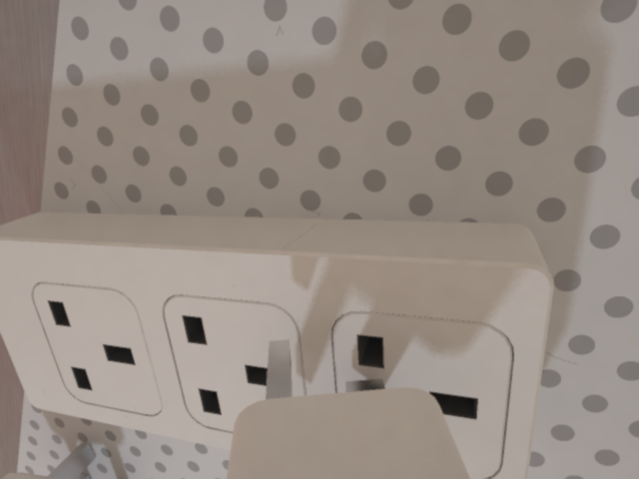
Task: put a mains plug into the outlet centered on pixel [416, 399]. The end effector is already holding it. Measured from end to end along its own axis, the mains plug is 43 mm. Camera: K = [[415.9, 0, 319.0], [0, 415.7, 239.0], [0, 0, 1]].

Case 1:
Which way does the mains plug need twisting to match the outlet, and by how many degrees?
Counterclockwise, 2.5°
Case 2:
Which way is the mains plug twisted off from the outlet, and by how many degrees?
Clockwise, 2.5°
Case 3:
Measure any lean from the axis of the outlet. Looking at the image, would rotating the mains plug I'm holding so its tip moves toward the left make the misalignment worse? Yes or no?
Yes
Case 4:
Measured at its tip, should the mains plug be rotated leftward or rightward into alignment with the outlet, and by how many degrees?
Rightward, 21.4°
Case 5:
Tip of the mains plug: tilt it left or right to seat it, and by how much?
Right by 21.4°
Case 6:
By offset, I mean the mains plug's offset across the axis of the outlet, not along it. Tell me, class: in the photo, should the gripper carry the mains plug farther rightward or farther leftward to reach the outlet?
It should carry it farther rightward.
